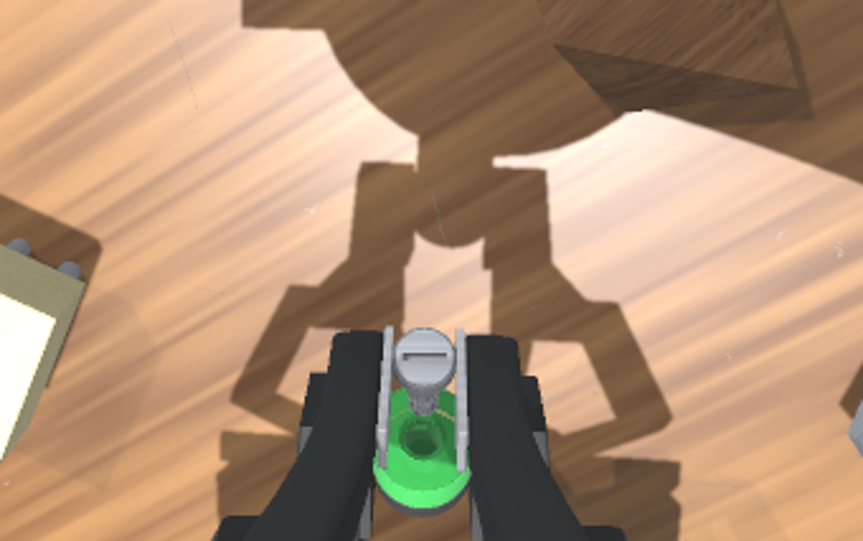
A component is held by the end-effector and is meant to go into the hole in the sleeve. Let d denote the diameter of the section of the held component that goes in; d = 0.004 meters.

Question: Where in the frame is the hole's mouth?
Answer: [422, 436]
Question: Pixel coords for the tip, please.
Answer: [423, 402]
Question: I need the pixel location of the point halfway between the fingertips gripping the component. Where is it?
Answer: [424, 345]
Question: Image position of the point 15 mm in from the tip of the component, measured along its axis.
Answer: [423, 372]
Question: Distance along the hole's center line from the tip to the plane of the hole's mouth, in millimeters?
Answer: Can't tell exactly from nearly end-on: roughly 0 to 19 mm. A side view would help.
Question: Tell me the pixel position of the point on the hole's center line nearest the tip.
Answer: [423, 416]
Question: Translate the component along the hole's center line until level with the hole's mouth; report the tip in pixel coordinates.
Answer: [422, 423]
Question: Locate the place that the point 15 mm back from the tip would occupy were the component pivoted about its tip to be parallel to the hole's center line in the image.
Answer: [423, 372]
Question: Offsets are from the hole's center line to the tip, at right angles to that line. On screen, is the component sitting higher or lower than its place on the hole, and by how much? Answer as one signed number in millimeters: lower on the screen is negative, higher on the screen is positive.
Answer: +1.9 mm
